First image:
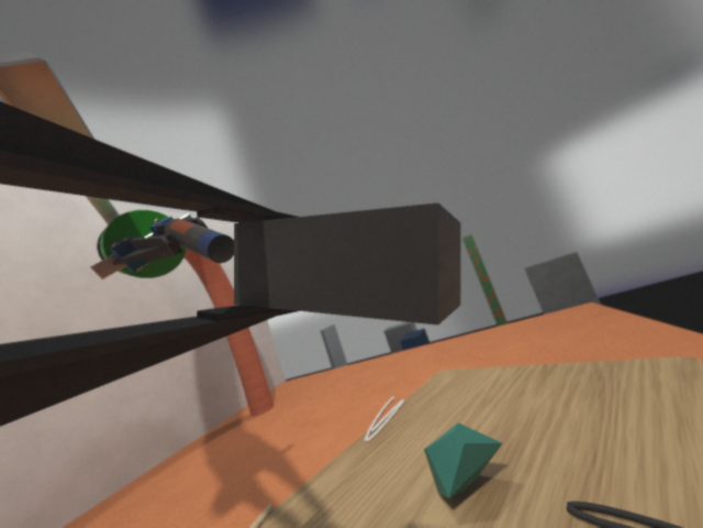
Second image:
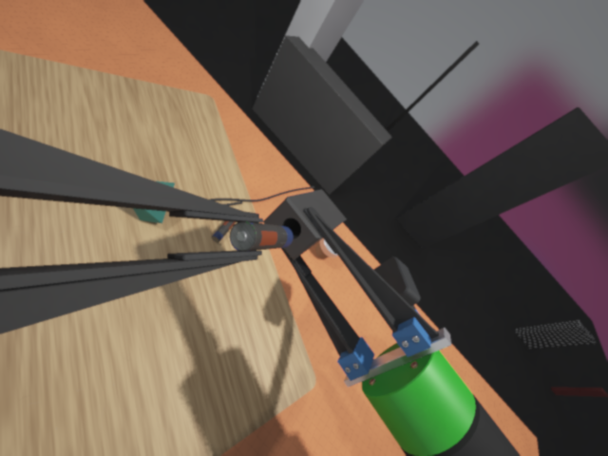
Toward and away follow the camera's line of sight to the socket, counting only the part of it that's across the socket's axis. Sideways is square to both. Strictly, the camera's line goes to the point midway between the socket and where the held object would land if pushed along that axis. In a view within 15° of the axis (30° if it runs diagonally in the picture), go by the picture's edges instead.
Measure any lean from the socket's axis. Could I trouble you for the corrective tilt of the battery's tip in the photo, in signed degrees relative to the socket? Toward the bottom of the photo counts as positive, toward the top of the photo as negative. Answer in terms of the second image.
-10°

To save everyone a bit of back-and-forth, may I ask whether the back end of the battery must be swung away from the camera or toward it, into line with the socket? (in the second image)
Away

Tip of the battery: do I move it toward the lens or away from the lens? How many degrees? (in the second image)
Toward the lens, 12°

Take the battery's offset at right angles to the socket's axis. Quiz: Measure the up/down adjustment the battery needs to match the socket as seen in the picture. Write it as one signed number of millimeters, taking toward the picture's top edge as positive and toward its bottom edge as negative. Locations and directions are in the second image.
+2.7 mm

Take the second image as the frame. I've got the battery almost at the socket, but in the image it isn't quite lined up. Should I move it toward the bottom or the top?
top

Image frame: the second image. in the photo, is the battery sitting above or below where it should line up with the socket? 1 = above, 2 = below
2

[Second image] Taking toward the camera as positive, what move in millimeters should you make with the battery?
-5.8 mm

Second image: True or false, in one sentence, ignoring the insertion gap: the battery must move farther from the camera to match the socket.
True, it must move farther from the camera.

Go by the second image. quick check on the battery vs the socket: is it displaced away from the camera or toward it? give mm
toward the camera, 5.8 mm
